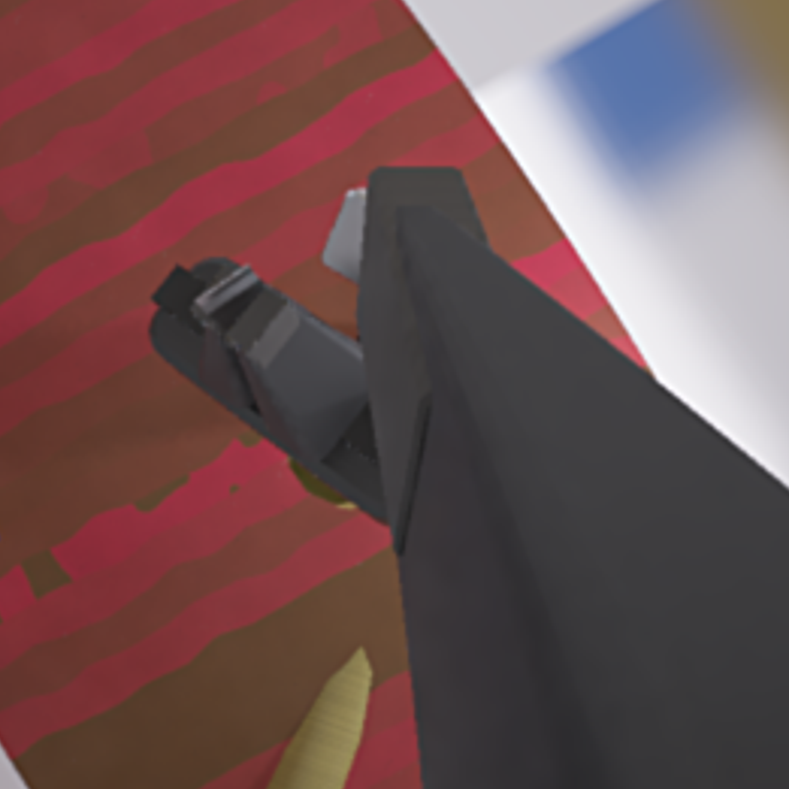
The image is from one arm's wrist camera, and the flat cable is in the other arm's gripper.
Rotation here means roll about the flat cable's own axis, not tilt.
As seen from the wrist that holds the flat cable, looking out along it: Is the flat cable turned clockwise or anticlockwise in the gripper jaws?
anticlockwise
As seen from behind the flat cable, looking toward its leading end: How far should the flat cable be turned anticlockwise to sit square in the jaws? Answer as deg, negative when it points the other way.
-19.7
